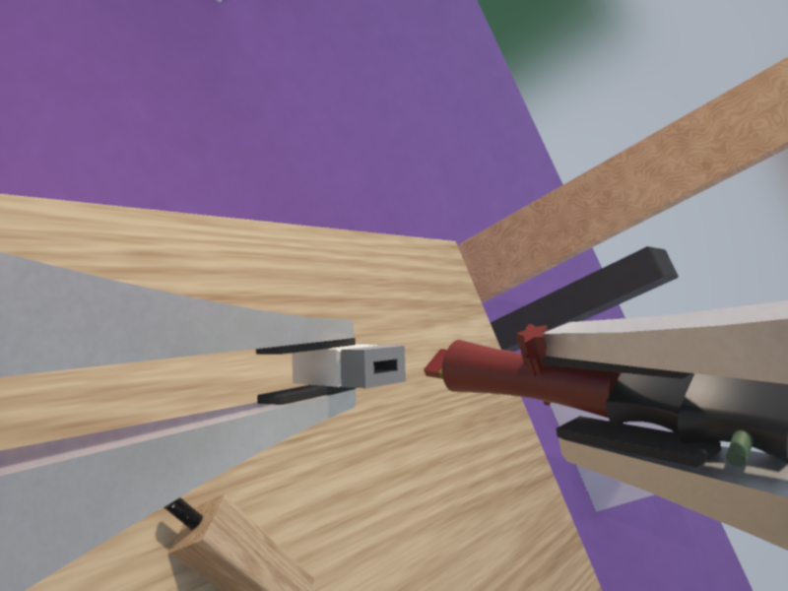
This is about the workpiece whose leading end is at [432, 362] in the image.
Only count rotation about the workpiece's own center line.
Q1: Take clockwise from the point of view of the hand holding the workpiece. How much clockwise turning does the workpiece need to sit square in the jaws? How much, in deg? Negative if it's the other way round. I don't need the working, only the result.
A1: +21
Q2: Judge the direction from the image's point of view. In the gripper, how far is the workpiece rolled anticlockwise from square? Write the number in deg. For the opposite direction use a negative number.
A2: +21
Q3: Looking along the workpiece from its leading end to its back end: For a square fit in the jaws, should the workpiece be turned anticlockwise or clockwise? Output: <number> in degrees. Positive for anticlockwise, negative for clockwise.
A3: +21
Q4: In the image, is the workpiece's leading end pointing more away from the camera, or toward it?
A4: Away
